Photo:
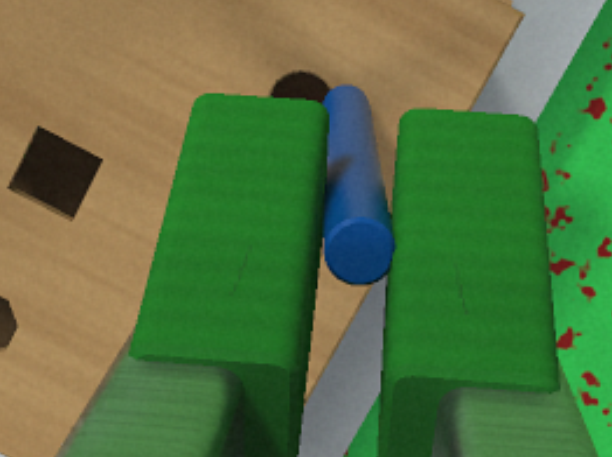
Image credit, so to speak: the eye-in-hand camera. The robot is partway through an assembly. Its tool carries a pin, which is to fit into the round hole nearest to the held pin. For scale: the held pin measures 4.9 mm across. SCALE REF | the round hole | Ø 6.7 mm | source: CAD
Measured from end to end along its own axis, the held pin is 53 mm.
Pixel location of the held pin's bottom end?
[346, 107]
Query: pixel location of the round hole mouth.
[301, 105]
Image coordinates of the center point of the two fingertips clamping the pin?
[360, 176]
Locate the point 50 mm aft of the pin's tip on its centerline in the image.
[358, 241]
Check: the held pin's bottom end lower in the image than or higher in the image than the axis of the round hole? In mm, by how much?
0 mm
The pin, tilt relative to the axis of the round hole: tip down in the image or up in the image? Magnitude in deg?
up, 1°
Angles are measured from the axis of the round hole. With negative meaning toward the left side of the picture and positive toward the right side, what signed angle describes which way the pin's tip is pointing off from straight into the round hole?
-3°
